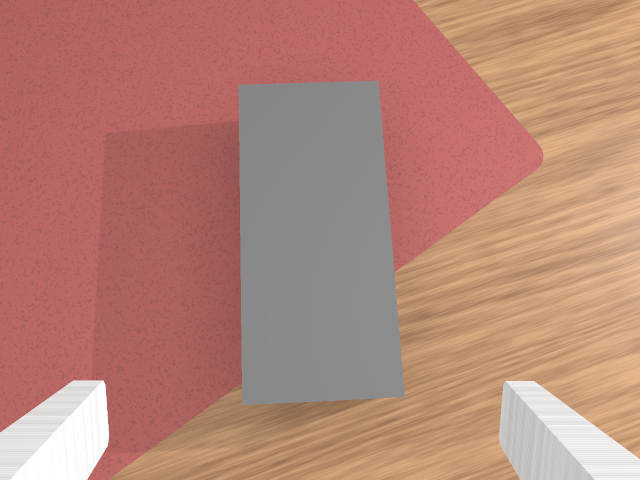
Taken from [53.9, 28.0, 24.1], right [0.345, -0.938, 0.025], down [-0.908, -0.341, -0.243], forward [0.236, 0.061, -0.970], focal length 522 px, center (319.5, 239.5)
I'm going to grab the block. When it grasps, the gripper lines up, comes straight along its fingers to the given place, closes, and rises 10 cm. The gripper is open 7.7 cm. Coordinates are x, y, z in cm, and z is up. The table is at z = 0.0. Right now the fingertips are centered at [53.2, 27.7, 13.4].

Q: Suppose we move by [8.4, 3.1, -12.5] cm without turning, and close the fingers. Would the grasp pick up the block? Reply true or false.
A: true
